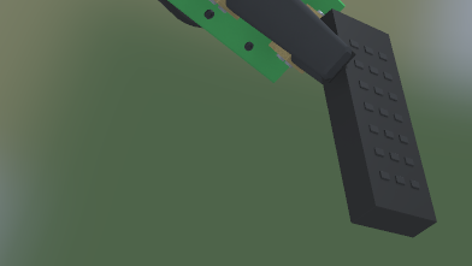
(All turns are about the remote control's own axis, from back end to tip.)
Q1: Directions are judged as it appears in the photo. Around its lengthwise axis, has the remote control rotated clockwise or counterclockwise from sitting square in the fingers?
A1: Counterclockwise
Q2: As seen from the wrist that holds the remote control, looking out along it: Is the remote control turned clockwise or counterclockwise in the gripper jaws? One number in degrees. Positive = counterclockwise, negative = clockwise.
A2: -18
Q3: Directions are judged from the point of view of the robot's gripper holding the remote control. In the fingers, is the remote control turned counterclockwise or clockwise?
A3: Clockwise
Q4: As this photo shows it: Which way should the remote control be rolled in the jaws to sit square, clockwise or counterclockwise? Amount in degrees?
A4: Clockwise, 18 degrees
